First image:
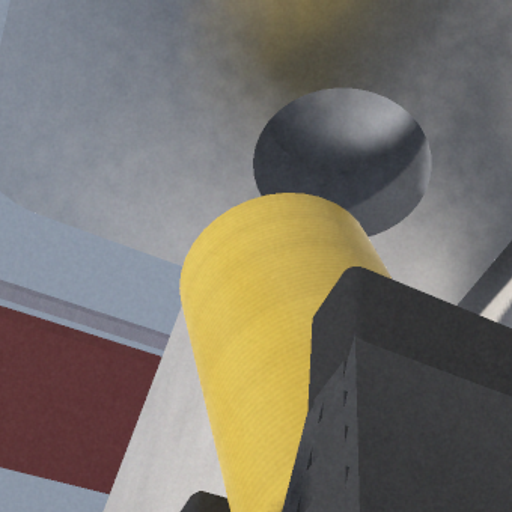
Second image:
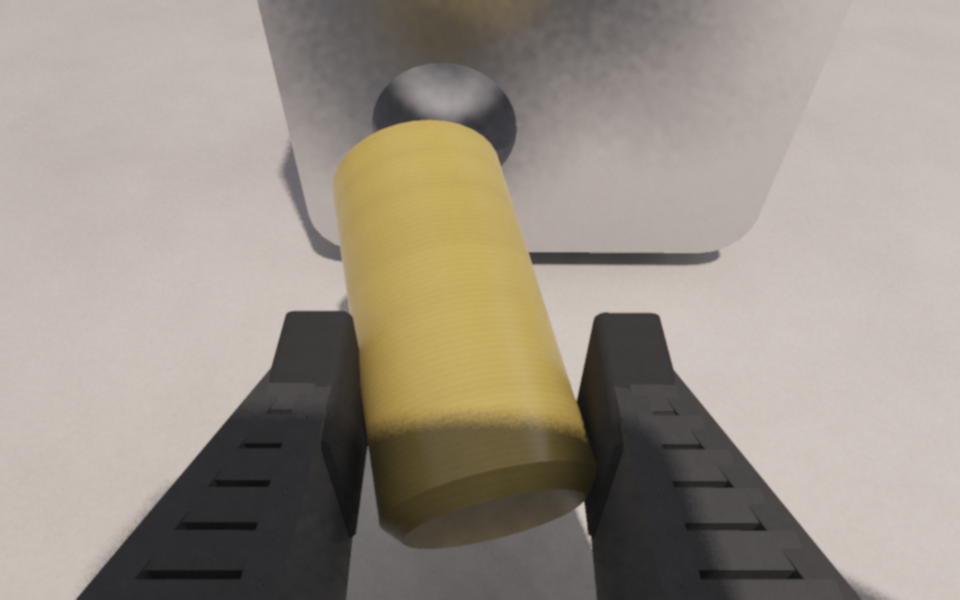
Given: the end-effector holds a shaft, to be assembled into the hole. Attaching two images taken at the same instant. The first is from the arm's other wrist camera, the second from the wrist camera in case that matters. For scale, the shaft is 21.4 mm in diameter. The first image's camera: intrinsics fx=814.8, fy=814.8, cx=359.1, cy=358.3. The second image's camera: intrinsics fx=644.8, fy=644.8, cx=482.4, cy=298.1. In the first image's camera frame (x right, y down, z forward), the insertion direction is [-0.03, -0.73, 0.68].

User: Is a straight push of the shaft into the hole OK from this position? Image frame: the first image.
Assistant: No. Swing the shaft's tail end 15.2° to the left and 7.2° further from the camera, pivoting on its tip. Move the shaft 7.6 mm to the right. Then slide it straight in.
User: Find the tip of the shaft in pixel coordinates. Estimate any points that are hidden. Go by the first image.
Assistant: (275, 272)
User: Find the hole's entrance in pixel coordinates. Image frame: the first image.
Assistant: (342, 170)
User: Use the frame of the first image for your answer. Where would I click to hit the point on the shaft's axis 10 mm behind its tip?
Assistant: (297, 326)
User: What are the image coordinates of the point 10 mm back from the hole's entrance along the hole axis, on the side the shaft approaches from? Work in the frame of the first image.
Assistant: (343, 218)
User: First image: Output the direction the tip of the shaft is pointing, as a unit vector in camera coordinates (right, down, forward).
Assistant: [-0.29, -0.63, 0.72]
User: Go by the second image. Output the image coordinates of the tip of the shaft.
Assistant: (415, 173)
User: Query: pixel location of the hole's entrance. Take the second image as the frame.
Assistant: (444, 130)
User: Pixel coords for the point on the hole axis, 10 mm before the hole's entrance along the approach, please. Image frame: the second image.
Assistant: (442, 169)
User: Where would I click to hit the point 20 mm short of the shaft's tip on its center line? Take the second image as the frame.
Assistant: (445, 304)
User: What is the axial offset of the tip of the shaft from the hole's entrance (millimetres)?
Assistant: 20.6
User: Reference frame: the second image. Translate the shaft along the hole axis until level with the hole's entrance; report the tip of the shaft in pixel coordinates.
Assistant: (424, 89)
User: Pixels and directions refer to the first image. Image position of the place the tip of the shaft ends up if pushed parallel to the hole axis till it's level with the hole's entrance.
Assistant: (282, 165)
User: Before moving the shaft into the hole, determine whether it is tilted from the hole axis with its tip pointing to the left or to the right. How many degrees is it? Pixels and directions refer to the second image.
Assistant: 13.9° left
